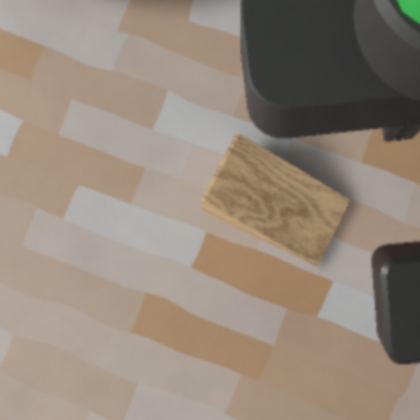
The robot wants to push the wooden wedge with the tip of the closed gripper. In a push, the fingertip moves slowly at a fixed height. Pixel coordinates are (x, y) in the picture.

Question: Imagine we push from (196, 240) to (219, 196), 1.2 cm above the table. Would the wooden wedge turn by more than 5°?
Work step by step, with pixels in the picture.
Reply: In the picture, it goes mostly up.
The center of mass is at (261, 194).
The push's line passes left of the center of mass.
Pushing up, left of the center of mass, turns it clockwise.
Answer: Yes.
